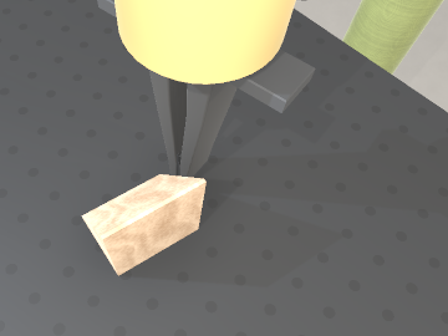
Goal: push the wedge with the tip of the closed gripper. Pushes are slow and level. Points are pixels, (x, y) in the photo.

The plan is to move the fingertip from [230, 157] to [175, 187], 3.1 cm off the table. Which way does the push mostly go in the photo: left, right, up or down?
left

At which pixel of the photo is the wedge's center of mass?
[143, 218]

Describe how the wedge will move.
It slides along with almost no turn.
